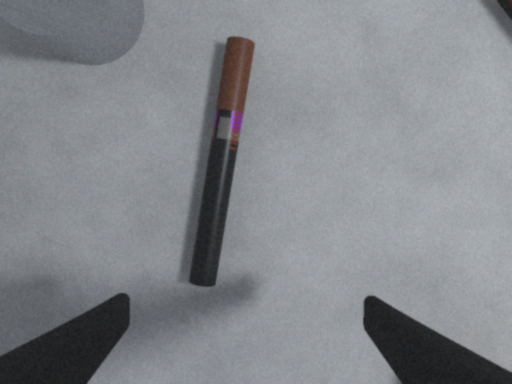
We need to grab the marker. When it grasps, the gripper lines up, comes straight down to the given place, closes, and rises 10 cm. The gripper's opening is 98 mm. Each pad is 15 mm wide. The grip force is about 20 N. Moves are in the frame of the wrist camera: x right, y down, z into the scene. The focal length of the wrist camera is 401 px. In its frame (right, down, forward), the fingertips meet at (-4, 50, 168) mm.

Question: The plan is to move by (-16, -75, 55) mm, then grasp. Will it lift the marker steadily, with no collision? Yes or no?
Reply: No

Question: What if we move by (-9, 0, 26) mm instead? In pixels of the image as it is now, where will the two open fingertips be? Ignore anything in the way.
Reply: (128, 294) and (330, 296)

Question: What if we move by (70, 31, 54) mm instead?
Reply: (287, 338) and (463, 339)

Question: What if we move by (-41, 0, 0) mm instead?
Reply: (31, 310) and (265, 312)

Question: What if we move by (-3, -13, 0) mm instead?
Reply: (122, 278) and (356, 280)

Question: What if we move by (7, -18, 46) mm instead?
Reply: (170, 250) and (354, 253)

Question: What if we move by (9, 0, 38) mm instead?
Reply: (171, 288) and (361, 290)

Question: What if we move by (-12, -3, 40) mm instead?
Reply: (132, 282) and (320, 284)
